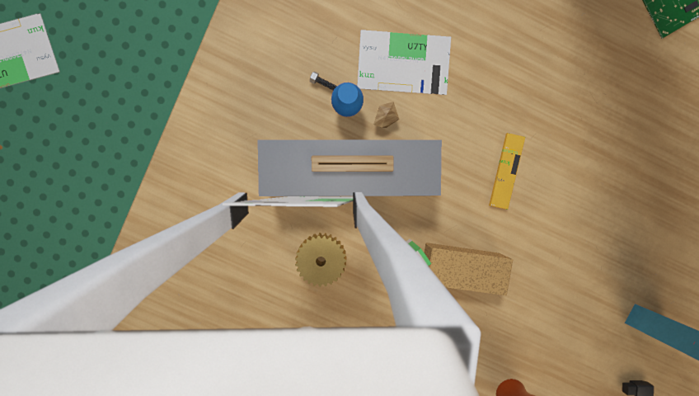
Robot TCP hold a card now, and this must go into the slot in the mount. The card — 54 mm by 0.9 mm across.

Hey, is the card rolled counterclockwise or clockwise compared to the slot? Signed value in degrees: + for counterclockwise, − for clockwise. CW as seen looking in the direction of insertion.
0
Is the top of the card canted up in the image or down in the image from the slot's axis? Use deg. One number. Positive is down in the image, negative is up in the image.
-1
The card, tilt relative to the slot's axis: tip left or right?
Right
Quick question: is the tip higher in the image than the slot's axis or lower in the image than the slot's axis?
Lower
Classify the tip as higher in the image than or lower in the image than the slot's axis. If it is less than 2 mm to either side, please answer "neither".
Lower
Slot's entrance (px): [352, 163]
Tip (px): [325, 197]
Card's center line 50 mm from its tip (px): [303, 200]
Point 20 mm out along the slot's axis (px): [353, 162]
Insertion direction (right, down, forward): [-0.03, -0.06, 1.00]
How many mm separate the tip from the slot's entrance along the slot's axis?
Unclear from nearly end-on: probably 5 to 31 mm. A look from the side would help.
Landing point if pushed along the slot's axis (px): [326, 195]
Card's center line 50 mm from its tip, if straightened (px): [320, 202]
